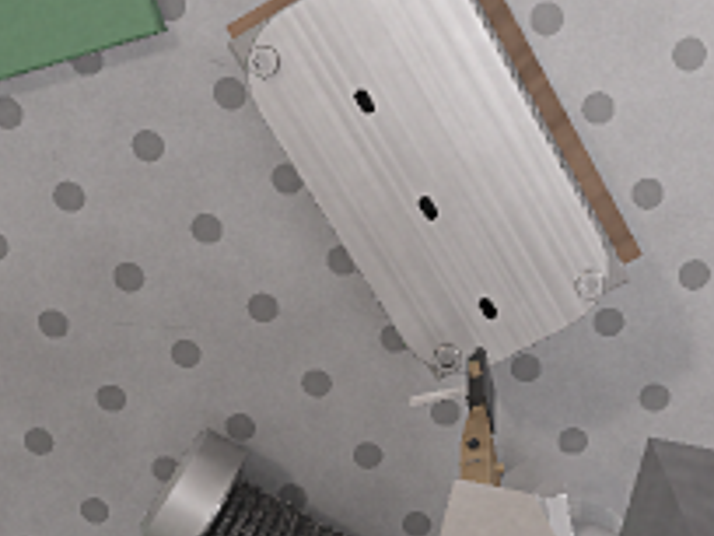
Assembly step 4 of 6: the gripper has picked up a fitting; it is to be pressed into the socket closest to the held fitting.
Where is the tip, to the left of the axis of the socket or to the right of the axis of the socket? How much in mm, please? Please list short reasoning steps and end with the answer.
Tip at (481, 357), socket at (488, 308)
Gap along the axis ≈ 14.0 mm
Pushed straight in, it lands at (481, 325)
Its miss has a component of 6.4 px to the left
Scale that way ≈ 5.79 px/mm
Offset = 6.4 / 5.79 = 1.1 mm
Answer: Left, 1.1 mm

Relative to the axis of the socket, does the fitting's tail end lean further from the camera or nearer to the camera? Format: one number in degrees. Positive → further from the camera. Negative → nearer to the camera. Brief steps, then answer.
If it were straight, the fitting would be seen about 24° from end-on
It's seen about 24° from end-on
Its tail end leans 24 - 24 = 0°
Answer: 0

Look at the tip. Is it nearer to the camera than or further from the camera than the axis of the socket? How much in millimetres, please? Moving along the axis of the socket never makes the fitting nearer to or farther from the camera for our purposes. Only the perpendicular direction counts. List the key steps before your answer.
Tip at (481, 357), socket at (488, 308)
Gap along the axis ≈ 14.0 mm
Pushed straight in, it lands at (481, 325)
Its miss has a component of 16.3 px further from the camera
Scale that way ≈ 5.43 px/mm
Offset = 16.3 / 5.43 = 3.0 mm
Answer: Further, 3.0 mm

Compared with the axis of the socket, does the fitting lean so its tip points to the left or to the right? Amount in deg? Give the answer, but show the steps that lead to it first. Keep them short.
Tip at (481, 357)
30 mm back along its center line: (480, 453)
If it were straight, that would be at (480, 453)
The difference has a component of 0.0 px to the right
At about 7.89 px/mm, that's 0.0 / 7.89 = 0.0 mm
Its tail end leans asin(0.0 / 30) = 0° that way
Answer: 0°

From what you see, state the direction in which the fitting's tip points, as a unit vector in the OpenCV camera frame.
[0.02, -0.27, 0.96]

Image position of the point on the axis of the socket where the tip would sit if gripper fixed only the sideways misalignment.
(488, 340)
